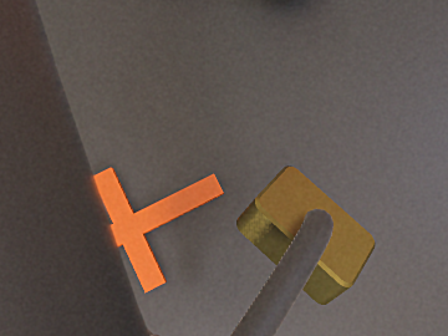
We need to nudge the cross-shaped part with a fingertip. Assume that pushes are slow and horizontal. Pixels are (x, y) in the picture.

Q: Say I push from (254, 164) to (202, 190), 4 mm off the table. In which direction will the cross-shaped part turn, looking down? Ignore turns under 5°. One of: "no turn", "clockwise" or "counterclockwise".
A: no turn
